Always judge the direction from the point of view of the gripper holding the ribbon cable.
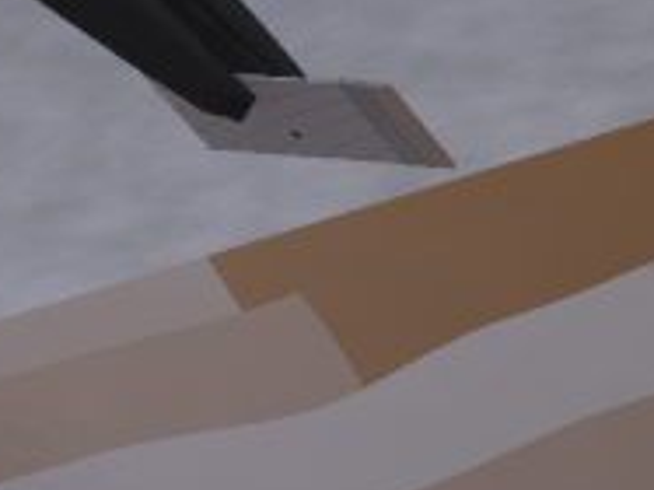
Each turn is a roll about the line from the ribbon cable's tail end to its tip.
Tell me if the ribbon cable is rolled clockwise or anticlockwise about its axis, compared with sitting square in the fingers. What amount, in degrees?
anticlockwise, 25.2°
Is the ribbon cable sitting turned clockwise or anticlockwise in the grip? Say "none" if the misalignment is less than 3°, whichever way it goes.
anticlockwise
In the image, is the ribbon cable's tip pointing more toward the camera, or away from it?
toward
